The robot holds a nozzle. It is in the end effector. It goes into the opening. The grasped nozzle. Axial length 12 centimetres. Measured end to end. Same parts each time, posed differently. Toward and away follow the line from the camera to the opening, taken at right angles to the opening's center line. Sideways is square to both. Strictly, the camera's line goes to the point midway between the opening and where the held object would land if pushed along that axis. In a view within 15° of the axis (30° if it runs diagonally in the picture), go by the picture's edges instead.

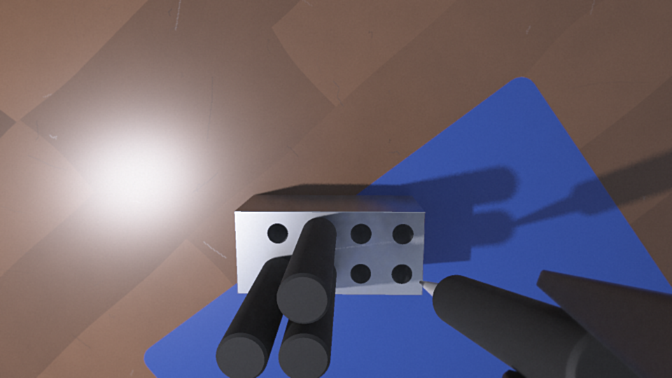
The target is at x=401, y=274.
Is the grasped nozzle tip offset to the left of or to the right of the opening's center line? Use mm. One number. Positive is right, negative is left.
7.1
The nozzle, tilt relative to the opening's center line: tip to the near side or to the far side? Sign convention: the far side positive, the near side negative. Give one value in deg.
11
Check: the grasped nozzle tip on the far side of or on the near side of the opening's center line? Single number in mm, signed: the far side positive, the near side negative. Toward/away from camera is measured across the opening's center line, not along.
-2.2
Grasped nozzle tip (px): x=421, y=282
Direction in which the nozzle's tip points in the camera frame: [-0.09, 0.08, 0.99]

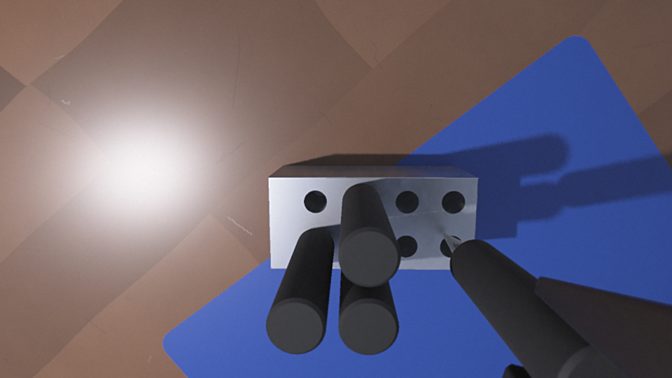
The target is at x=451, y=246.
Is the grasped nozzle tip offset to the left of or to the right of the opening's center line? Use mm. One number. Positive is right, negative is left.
-3.7
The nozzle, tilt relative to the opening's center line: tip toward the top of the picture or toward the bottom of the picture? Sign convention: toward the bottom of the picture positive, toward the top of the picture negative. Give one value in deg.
3
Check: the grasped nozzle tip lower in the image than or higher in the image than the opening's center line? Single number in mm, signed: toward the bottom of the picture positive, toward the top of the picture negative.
-6.2
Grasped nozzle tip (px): x=445, y=235
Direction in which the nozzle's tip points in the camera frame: [0.01, -0.11, 0.99]

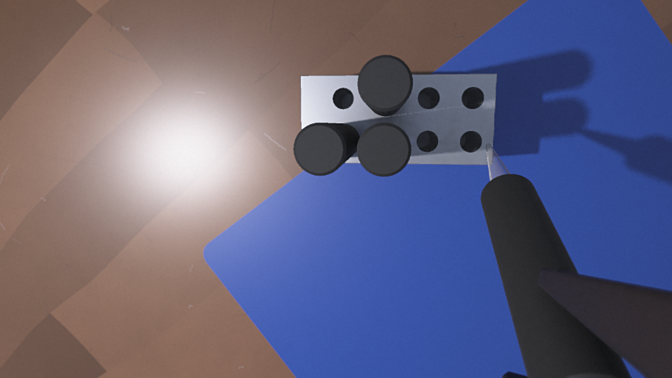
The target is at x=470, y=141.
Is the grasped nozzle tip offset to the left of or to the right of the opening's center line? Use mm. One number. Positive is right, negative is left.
1.7
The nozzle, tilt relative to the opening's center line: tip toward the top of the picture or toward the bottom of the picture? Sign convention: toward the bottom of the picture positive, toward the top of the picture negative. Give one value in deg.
-20
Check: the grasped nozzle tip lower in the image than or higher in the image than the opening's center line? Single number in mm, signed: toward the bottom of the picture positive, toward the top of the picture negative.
0.5
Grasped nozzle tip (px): x=488, y=145
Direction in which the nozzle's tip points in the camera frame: [0.15, -0.47, 0.87]

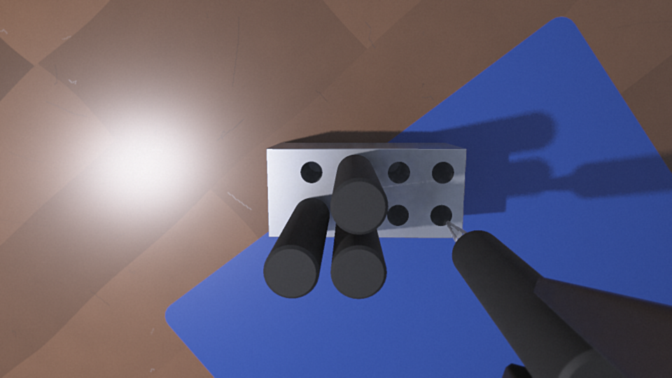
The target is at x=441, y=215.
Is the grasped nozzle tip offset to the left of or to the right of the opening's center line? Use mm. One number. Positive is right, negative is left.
0.0
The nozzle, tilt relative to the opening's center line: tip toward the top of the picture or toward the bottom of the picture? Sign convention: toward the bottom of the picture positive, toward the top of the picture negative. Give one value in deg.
0
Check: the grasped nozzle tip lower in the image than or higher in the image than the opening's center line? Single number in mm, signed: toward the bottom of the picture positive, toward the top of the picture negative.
0.0
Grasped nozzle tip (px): x=448, y=223
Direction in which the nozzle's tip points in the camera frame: [0.02, -0.16, 0.99]

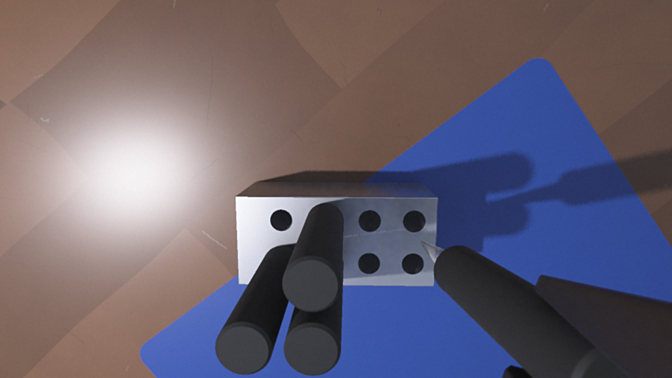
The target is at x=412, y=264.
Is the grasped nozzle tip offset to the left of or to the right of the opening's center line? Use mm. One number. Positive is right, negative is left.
8.2
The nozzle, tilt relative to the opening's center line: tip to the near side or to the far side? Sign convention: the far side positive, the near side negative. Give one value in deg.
1
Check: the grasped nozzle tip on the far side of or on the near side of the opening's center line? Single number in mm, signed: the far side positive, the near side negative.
-10.5
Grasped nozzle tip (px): x=422, y=242
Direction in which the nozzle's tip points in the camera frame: [-0.09, -0.08, 0.99]

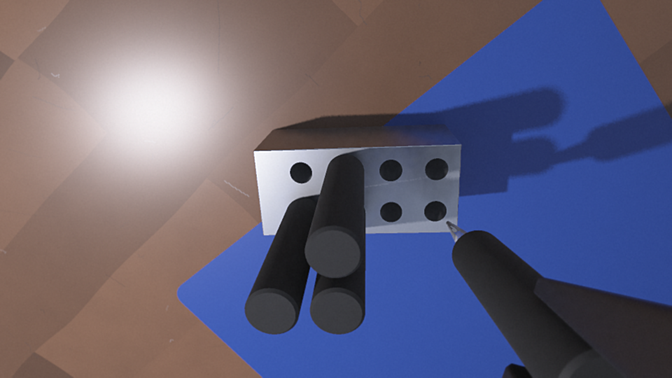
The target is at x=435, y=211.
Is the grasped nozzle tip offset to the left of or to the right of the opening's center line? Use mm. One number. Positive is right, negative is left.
3.3
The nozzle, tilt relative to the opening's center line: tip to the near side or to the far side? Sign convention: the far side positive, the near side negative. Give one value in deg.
9
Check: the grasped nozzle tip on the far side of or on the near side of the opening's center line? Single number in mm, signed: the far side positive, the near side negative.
2.5
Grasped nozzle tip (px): x=448, y=223
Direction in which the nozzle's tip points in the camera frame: [0.02, -0.16, 0.99]

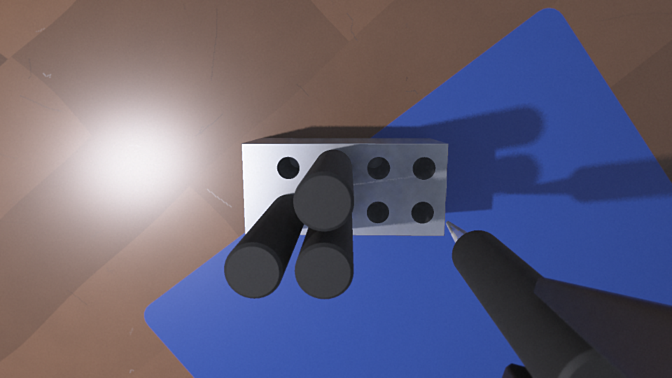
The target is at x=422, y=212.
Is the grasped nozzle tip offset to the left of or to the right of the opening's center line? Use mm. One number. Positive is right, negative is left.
10.1
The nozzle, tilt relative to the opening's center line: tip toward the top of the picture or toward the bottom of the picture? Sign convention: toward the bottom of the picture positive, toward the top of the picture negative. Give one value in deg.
0
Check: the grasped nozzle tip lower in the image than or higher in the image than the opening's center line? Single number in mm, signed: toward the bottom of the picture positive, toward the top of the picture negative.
2.8
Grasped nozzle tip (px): x=448, y=223
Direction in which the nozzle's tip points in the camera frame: [0.02, -0.16, 0.99]

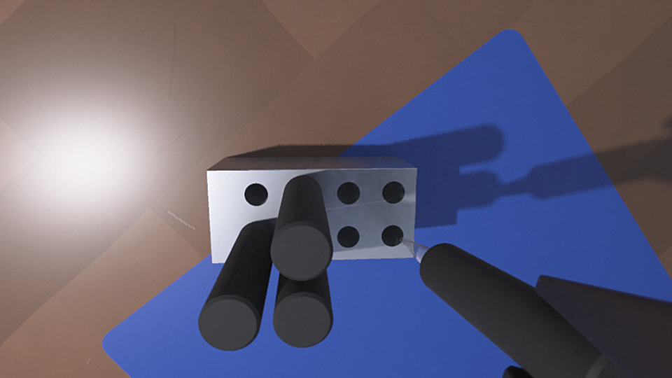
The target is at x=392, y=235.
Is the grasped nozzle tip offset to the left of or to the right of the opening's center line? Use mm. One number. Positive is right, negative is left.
2.2
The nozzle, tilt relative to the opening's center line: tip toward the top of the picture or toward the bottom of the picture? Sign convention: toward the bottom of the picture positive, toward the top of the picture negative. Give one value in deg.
5
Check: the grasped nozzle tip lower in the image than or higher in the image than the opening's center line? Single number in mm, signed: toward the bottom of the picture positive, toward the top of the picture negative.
-1.3
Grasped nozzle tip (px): x=401, y=239
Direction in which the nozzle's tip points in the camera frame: [-0.19, -0.10, 0.98]
